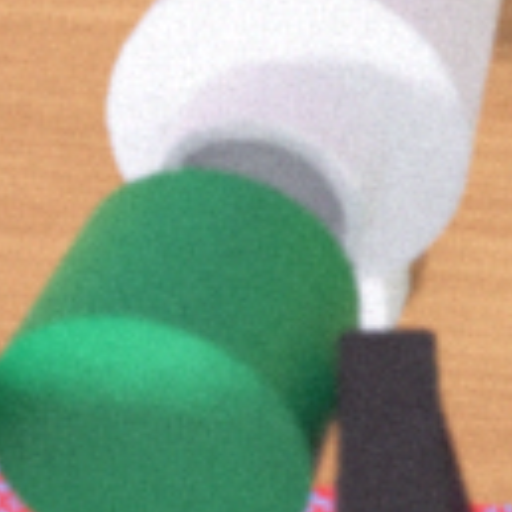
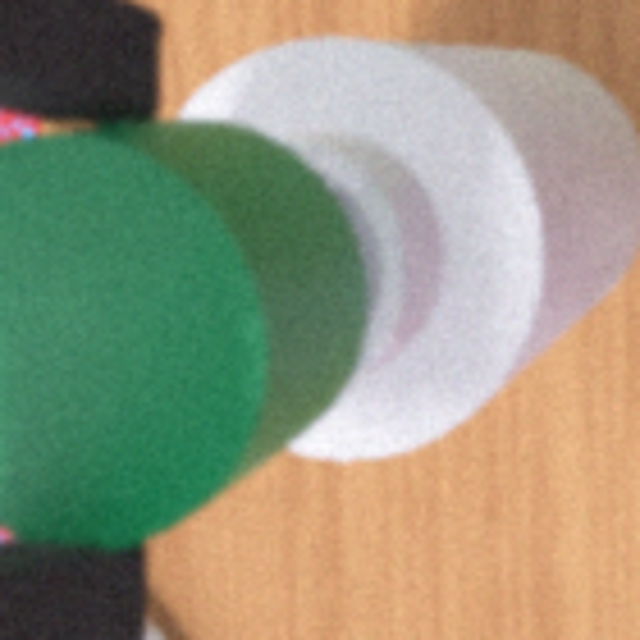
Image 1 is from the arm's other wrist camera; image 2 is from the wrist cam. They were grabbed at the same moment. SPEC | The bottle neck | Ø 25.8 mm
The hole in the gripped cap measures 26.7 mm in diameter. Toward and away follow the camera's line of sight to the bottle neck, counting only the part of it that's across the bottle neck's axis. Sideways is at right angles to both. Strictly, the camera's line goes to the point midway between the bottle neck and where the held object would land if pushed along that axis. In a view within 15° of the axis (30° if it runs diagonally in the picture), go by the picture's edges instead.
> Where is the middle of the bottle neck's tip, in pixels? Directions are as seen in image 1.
(253, 219)
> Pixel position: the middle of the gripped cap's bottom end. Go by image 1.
(218, 292)
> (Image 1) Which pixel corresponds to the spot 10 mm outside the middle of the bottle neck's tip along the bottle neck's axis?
(231, 271)
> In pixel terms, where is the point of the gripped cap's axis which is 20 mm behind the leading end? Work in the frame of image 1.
(156, 425)
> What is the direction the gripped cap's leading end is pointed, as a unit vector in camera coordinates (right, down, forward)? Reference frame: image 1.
[0.19, -0.53, 0.83]
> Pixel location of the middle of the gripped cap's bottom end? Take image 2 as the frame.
(201, 293)
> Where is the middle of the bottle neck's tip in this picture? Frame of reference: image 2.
(276, 270)
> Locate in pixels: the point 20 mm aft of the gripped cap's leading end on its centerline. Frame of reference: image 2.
(90, 335)
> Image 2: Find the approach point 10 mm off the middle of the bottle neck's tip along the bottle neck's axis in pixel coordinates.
(236, 284)
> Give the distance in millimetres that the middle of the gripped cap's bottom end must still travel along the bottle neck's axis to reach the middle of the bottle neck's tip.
15.1 mm
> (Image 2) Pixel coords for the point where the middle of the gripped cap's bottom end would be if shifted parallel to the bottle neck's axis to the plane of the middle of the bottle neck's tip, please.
(265, 271)
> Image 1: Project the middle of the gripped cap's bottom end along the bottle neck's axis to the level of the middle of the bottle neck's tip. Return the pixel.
(252, 211)
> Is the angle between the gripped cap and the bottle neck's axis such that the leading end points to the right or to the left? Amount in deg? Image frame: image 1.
Right, 1 degree
